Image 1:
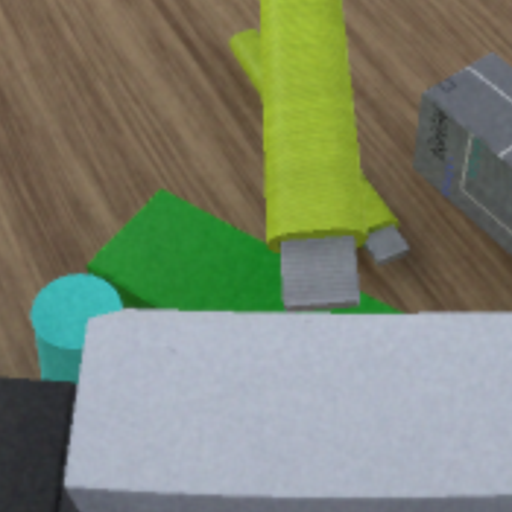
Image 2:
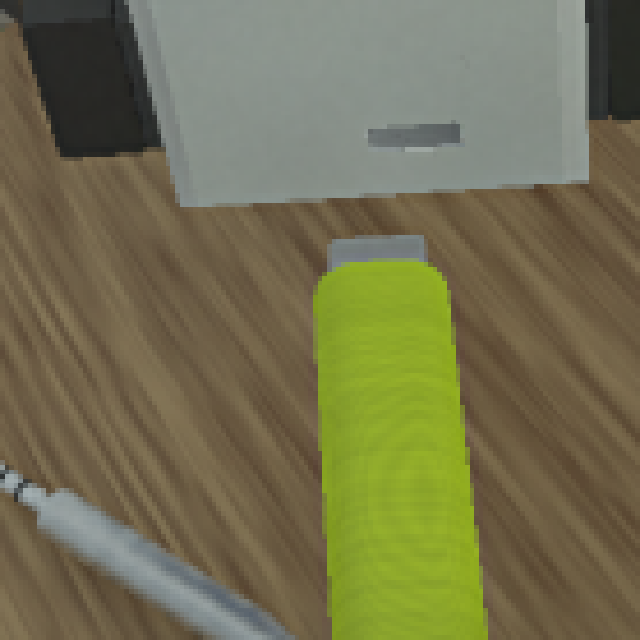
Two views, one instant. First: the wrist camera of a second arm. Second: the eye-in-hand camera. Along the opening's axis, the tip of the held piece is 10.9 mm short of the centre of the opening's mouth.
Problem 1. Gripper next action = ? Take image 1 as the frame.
Swing the held piece's back end 4.7° right and 13.1° away from the camera, pivoting on its tip. Roll it 3.7° counterclockwise, as seen from its back end. Shift the held piece 3 mm left and 1 mm toward the camera. Then push it straight in.
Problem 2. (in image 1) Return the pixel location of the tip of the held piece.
(322, 306)
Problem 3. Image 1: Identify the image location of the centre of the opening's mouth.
(285, 402)
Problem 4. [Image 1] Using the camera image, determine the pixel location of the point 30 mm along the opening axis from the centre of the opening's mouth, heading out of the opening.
(294, 146)
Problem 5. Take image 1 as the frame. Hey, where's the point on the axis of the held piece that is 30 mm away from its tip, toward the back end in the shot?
(303, 43)
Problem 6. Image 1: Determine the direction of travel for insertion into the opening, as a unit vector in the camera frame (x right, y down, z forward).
[-0.02, 0.72, -0.69]
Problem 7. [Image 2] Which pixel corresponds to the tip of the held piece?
(377, 248)
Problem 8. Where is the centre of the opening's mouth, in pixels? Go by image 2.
(415, 137)
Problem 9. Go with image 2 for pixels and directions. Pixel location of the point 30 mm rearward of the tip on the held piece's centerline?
(398, 510)
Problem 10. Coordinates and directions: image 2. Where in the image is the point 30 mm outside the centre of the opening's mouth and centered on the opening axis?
(418, 434)
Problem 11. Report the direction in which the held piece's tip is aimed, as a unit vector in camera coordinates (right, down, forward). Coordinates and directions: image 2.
[-0.06, -0.48, 0.87]
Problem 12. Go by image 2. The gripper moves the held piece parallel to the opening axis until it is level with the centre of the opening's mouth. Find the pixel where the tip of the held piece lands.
(378, 151)
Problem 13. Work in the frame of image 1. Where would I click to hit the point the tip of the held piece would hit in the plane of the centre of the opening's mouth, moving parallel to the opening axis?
(320, 408)
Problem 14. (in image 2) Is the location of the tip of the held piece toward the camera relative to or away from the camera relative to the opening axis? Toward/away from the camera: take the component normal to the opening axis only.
Away
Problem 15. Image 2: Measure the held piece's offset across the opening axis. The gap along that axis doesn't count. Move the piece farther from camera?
No
